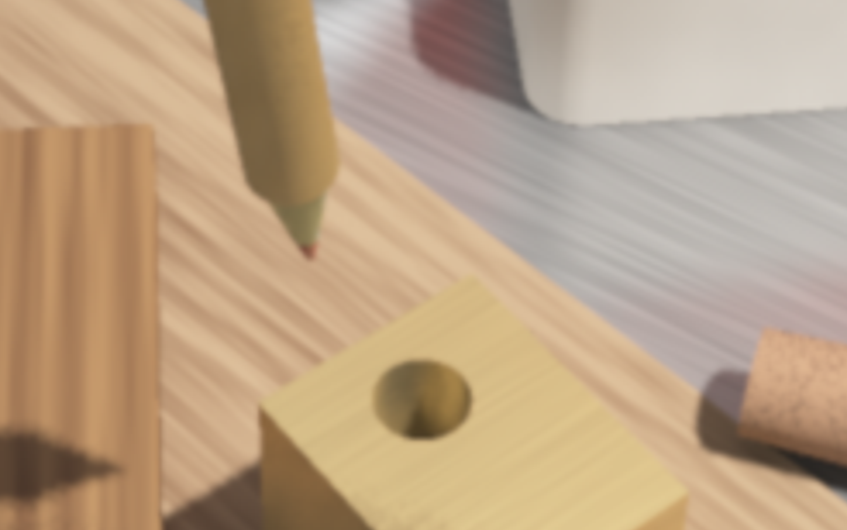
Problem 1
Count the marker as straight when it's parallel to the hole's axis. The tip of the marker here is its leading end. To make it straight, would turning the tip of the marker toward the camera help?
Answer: Yes

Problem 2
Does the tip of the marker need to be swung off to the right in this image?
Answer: No.

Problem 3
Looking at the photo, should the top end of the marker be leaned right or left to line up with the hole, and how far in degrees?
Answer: Right, 5°

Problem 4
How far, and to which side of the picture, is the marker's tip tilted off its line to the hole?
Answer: 5° to the right

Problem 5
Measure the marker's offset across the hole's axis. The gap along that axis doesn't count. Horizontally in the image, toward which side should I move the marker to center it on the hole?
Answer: The right.

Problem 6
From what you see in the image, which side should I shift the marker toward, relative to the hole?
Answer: The right

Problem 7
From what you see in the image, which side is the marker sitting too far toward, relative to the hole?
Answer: The left
